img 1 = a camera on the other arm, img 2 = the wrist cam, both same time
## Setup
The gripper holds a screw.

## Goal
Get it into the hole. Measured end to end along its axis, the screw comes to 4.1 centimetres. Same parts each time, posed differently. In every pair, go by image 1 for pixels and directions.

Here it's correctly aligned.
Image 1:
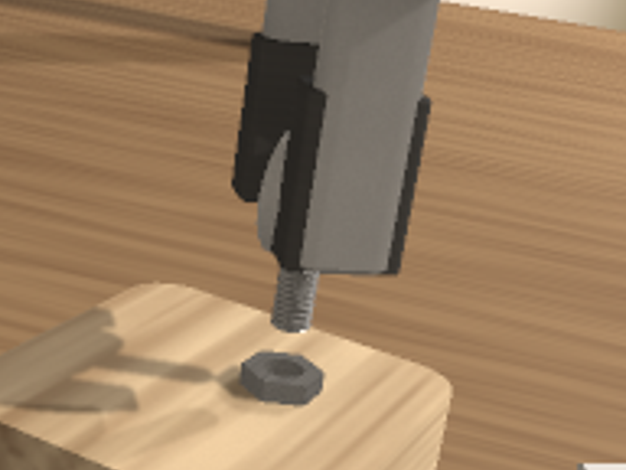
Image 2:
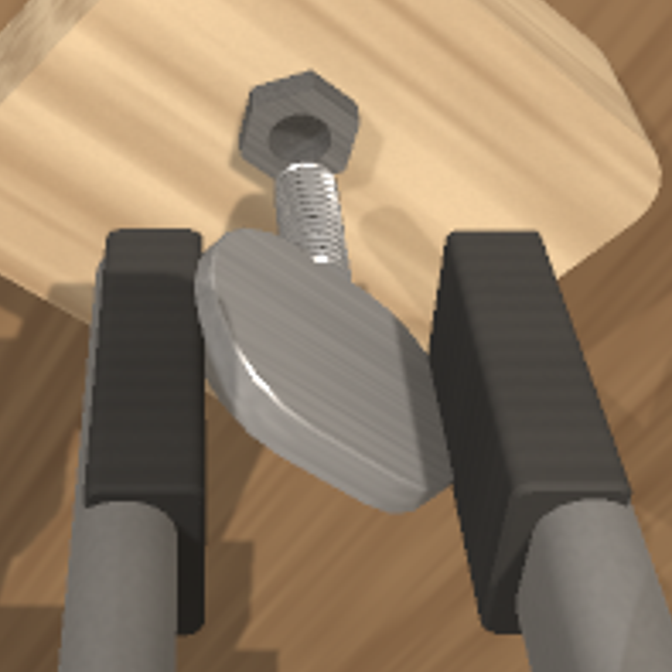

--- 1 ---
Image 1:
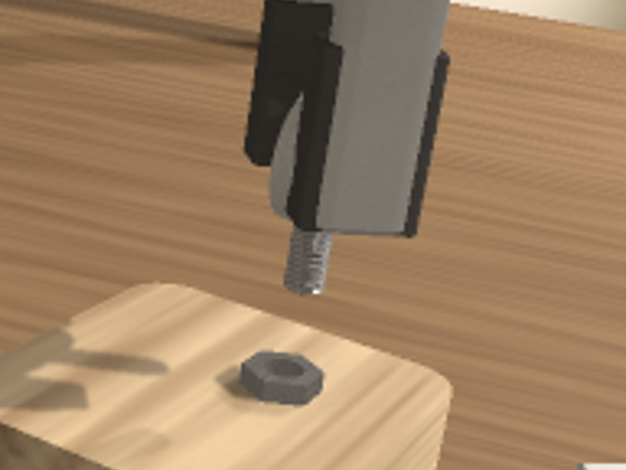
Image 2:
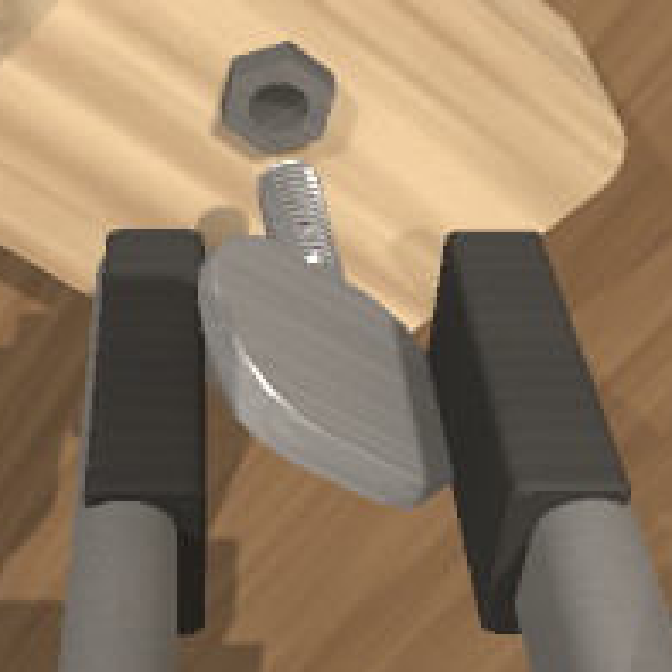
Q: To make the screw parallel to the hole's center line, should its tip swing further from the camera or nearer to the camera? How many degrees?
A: Nearer, 5°
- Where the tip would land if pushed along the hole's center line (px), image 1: (290,368)

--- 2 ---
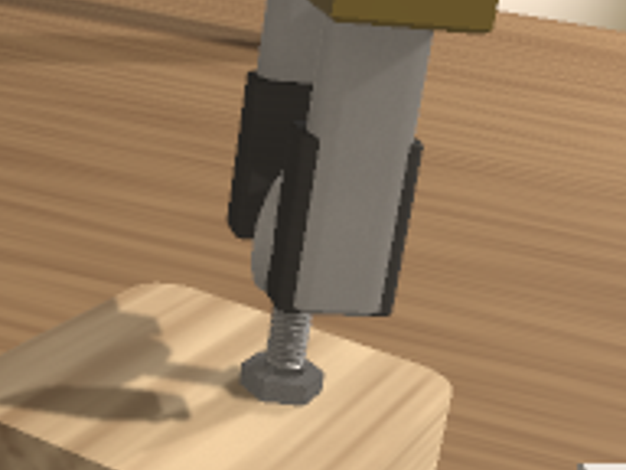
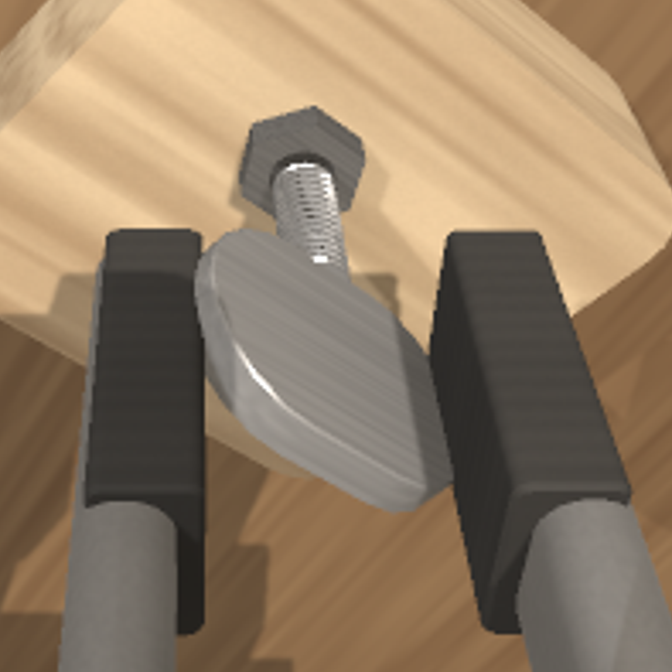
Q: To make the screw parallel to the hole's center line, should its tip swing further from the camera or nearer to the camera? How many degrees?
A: 0°
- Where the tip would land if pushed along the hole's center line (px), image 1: (283,367)

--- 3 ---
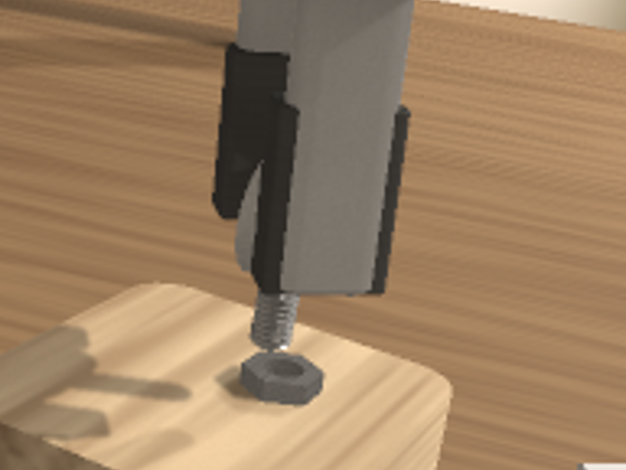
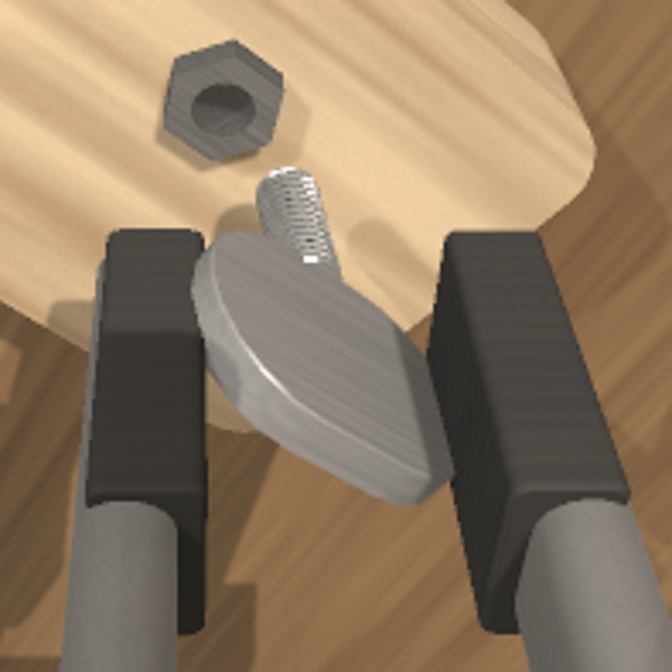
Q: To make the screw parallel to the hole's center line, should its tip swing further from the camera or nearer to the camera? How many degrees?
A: Nearer, 4°
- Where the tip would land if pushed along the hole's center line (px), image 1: (263,384)
